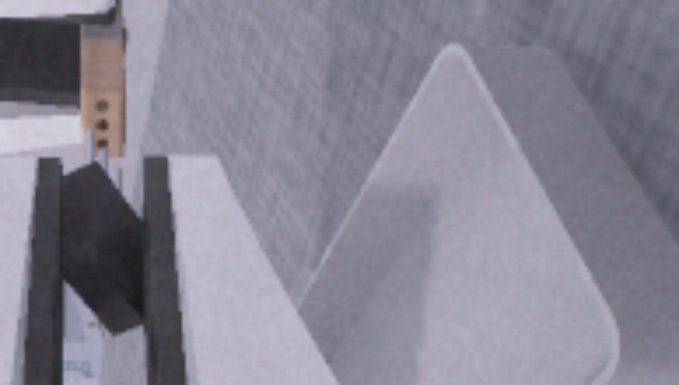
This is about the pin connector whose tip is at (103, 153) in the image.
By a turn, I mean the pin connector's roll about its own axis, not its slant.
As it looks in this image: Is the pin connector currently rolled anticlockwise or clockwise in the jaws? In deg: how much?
anticlockwise, 30 degrees
